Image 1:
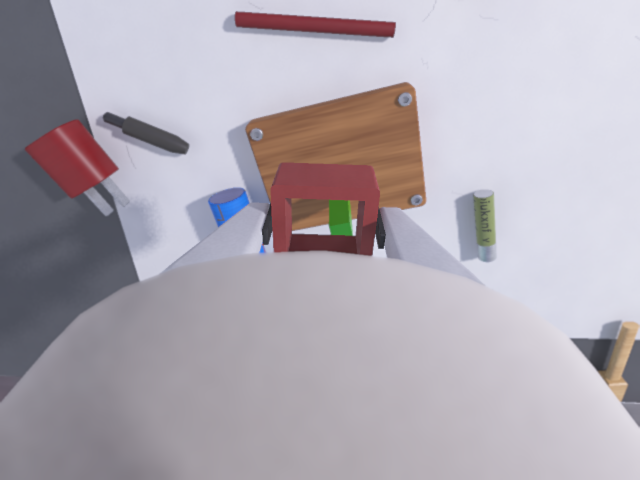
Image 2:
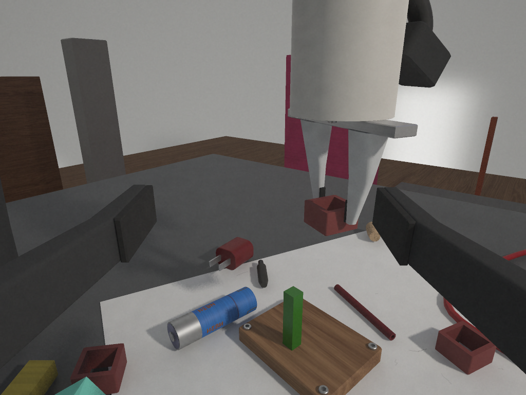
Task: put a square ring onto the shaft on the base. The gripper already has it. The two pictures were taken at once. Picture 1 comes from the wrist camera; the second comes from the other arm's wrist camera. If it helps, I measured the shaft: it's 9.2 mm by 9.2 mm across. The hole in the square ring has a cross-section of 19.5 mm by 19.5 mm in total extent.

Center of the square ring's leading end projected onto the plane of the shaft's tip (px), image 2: (326, 274)
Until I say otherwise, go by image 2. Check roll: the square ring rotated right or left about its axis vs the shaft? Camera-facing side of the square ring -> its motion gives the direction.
Left
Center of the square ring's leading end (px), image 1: (324, 206)
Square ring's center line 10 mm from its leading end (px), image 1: (324, 222)
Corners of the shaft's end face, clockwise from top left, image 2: (283, 291), (293, 285), (303, 292), (293, 297)
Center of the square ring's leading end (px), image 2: (329, 225)
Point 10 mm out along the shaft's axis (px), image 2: (293, 278)
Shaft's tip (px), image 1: (341, 233)
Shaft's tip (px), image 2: (293, 291)
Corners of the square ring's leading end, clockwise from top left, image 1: (278, 161), (374, 165), (365, 245), (281, 242)
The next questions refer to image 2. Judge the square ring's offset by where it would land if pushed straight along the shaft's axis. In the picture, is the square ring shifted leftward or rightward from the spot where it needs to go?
It's shifted rightward.
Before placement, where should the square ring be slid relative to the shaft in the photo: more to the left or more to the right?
It should be slid more to the left.
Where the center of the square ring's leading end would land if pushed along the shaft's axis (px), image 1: (326, 161)
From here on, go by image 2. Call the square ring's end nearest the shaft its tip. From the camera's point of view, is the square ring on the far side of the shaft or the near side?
The far side
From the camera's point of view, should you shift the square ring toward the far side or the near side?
The near side
